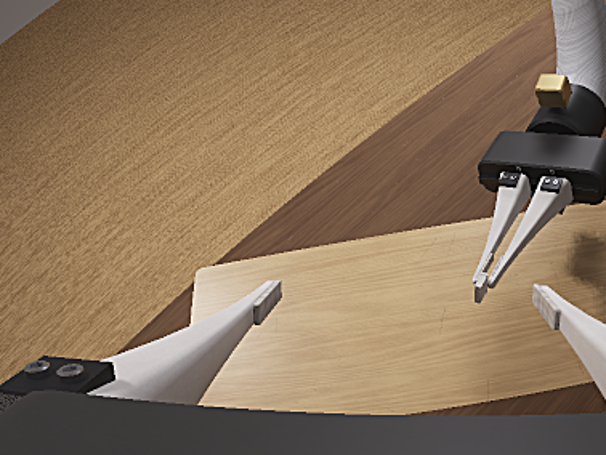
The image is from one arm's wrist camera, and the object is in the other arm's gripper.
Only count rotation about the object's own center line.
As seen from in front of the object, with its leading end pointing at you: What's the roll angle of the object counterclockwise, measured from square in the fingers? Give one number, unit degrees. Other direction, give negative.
-16
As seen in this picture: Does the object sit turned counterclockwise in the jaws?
no
